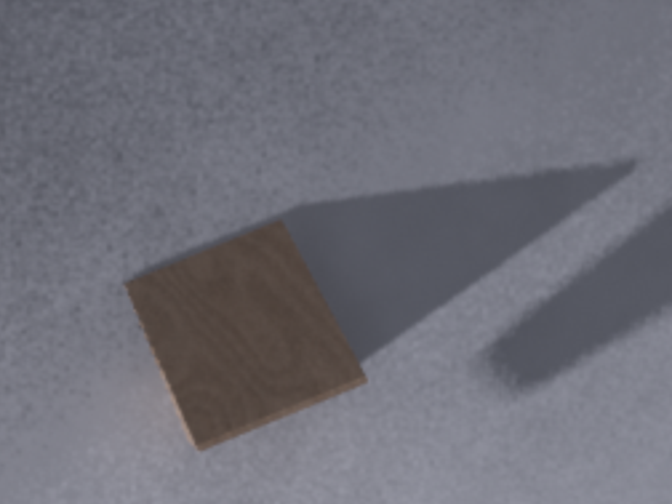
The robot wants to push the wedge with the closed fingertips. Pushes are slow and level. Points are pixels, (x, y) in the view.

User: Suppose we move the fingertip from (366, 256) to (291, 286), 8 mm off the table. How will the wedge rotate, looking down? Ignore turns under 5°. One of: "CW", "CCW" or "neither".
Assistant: CCW
